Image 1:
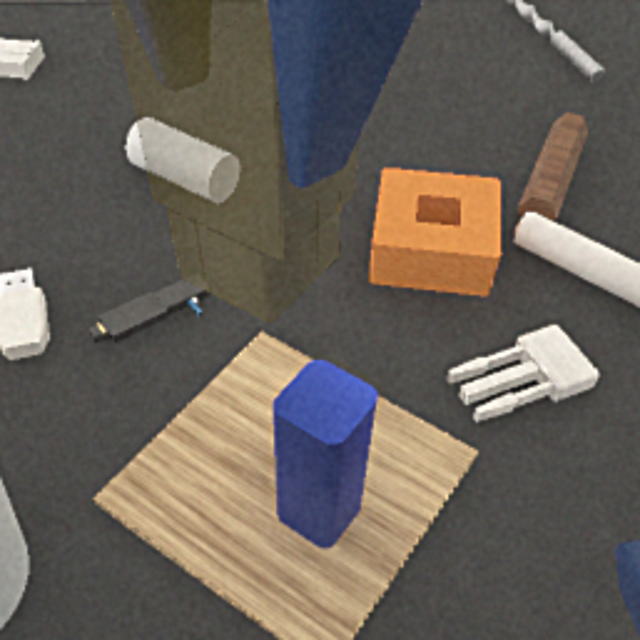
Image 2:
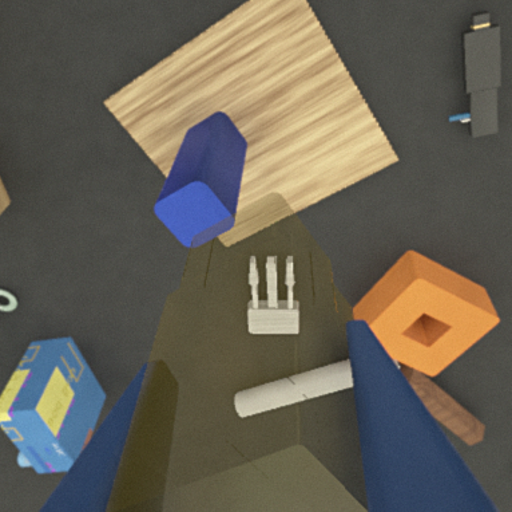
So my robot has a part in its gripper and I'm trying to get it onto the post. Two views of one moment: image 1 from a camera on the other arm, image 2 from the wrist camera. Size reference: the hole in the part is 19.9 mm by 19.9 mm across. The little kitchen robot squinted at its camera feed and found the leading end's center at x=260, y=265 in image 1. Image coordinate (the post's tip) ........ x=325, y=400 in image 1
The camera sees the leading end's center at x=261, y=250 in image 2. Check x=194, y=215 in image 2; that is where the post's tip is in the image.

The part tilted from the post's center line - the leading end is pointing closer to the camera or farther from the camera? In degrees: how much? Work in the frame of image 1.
0.6° closer
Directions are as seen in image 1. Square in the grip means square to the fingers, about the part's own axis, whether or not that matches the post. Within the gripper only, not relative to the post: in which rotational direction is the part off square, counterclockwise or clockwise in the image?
Counterclockwise
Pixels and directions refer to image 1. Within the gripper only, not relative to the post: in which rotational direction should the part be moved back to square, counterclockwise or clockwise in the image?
Clockwise
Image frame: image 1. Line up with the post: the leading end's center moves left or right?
Right
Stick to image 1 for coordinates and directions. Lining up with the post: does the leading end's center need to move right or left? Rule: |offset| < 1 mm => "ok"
Right
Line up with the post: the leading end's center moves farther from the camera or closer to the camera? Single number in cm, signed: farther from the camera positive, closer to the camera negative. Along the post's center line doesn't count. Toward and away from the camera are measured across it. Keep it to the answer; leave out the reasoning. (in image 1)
-1.8
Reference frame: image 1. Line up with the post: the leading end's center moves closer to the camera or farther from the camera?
Closer
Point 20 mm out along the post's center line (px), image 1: x=328, y=341
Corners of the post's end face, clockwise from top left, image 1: x=315, y=355, x=383, y=392, x=336, y=449, x=266, y=407
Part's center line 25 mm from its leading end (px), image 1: x=251, y=165
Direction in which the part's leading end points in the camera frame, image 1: [0.03, 0.62, 0.79]
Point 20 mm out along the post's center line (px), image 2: x=182, y=258
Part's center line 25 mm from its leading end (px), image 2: x=257, y=325
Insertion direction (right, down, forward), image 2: [0.06, -0.52, 0.85]
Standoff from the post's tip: 2.5 cm
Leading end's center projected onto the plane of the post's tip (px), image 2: x=266, y=197
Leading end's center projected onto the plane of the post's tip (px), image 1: x=264, y=342
